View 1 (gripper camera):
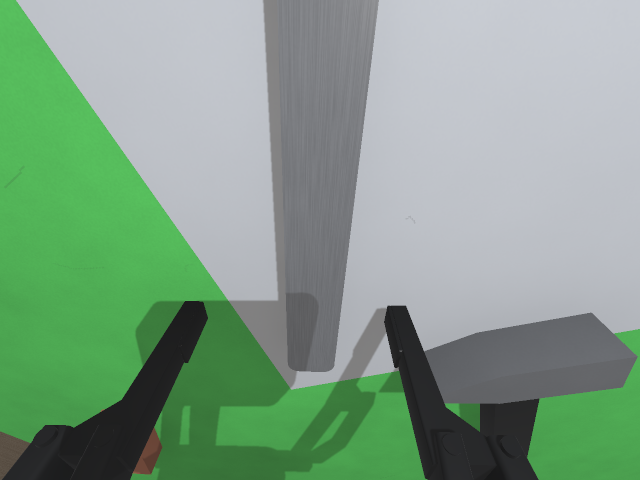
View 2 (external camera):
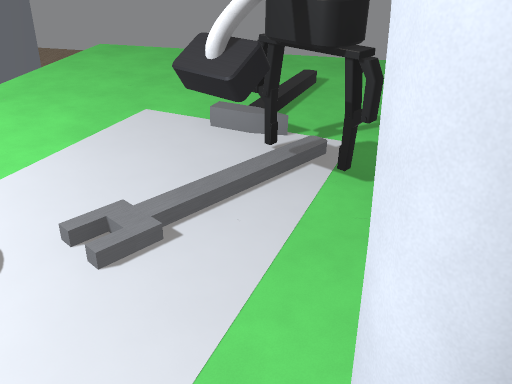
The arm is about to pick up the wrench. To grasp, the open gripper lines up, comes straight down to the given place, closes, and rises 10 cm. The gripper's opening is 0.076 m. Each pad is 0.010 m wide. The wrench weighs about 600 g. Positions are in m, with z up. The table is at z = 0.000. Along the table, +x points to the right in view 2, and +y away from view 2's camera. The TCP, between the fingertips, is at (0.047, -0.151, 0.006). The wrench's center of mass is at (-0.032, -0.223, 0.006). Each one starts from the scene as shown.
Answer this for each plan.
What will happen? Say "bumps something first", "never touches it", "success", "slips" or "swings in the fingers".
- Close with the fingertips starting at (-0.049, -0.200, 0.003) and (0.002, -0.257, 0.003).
success
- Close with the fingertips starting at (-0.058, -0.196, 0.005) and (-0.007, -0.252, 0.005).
success
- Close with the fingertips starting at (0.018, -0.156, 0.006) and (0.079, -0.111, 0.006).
bumps something first
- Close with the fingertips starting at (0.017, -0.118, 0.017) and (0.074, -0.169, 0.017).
never touches it
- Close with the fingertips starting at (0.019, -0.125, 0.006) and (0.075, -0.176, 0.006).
swings in the fingers
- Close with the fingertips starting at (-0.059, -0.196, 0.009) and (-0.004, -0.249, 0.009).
success
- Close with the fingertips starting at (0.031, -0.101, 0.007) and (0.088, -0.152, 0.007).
swings in the fingers
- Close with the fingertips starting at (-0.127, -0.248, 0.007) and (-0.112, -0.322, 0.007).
swings in the fingers
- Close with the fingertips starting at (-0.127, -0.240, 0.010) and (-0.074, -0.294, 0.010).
bumps something first
